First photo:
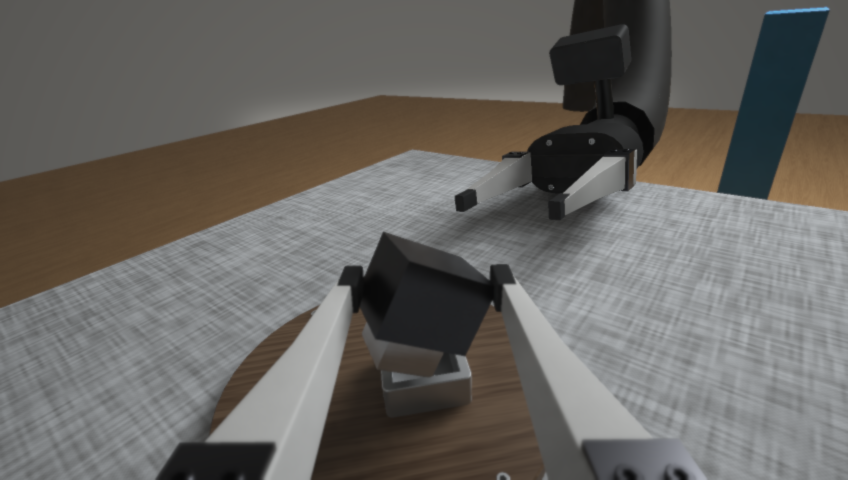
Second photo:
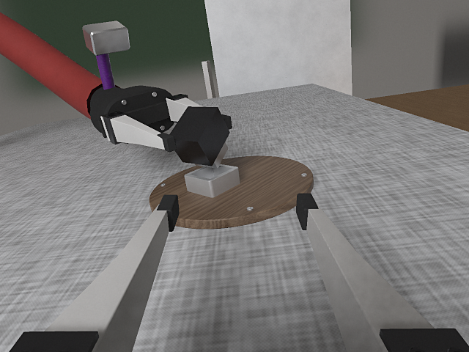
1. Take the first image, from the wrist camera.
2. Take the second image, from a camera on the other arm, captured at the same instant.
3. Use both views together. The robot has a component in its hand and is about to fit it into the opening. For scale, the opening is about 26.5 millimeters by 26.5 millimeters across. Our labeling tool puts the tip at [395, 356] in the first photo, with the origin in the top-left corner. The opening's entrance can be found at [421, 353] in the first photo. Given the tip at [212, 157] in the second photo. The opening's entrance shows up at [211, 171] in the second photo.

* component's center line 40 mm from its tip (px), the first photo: [436, 265]
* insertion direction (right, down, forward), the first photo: [0.07, 0.89, 0.45]
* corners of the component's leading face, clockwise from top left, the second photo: [207, 147], [227, 149], [217, 168], [196, 165]
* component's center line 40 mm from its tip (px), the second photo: [193, 125]
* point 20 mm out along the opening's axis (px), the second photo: [207, 148]
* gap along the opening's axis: 8.1 mm
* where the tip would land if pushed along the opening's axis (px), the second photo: [213, 165]
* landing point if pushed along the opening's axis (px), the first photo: [397, 371]
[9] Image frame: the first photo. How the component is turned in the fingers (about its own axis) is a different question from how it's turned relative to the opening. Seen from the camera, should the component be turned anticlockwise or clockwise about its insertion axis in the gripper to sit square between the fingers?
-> Clockwise
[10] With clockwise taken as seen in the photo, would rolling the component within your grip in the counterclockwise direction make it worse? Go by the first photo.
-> Yes
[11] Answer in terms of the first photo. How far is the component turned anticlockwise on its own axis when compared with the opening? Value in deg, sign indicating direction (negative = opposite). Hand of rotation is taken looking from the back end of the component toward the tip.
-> 12.4
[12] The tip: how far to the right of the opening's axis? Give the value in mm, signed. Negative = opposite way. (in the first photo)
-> -10.8
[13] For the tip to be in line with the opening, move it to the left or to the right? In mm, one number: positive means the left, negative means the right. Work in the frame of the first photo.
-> -10.8
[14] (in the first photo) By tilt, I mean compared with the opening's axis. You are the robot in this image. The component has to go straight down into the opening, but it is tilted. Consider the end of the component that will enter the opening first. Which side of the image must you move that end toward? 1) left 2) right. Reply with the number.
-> 2
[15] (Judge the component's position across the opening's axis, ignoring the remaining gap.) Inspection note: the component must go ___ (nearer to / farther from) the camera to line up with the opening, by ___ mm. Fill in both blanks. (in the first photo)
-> Farther from, 8.7 mm
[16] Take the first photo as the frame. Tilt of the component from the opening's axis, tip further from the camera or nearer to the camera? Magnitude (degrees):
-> nearer, 13.4 deg
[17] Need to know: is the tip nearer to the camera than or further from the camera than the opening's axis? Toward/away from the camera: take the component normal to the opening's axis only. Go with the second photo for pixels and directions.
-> further
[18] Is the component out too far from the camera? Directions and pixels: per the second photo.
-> Yes
